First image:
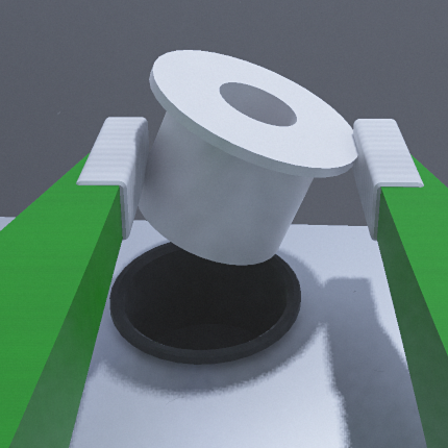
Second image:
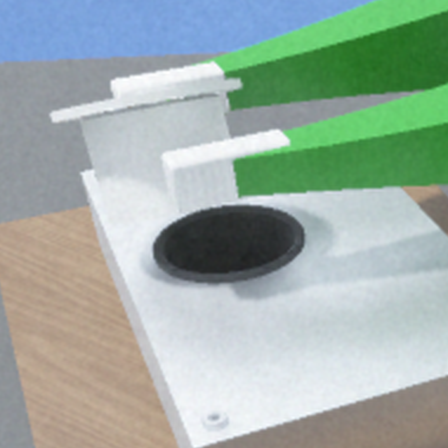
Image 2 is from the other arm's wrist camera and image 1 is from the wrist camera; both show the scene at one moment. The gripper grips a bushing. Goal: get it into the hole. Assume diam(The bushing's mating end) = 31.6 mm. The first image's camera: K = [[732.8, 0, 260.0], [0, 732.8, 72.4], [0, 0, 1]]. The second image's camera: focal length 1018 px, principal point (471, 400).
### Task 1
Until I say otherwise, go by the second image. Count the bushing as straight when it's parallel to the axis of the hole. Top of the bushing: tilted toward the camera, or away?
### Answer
Away

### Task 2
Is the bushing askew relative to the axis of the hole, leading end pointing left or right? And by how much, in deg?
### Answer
Right, 4°

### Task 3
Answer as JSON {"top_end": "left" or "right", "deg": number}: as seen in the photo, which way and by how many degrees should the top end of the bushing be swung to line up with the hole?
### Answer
{"top_end": "right", "deg": 4}
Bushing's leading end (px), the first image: (209, 212)
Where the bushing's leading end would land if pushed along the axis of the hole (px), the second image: (185, 248)
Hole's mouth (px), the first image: (206, 288)
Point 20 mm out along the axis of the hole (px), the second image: (215, 162)
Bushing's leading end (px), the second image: (177, 209)

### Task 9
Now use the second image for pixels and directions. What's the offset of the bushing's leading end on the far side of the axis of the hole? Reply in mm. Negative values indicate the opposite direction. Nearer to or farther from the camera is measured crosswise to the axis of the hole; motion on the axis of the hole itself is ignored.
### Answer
-1.9

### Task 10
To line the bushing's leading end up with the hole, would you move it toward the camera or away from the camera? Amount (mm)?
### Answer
Away, 1.9 mm
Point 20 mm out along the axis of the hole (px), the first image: (204, 198)

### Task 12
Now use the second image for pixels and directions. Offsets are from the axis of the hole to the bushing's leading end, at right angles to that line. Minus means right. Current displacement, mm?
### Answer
10.6 mm

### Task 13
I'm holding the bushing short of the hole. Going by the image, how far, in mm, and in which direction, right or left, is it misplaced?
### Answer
10.6 mm, left
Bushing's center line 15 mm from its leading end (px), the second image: (160, 145)
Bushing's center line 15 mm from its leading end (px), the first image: (236, 151)
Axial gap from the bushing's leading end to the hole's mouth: 10.4 mm
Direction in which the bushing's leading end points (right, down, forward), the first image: [-0.38, 0.87, 0.32]
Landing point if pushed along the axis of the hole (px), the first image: (210, 255)
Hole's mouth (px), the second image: (228, 238)

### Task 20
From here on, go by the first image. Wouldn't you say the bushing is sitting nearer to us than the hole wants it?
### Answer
No

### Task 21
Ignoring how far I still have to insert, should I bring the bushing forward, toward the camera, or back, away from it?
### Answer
I should bring it forward.
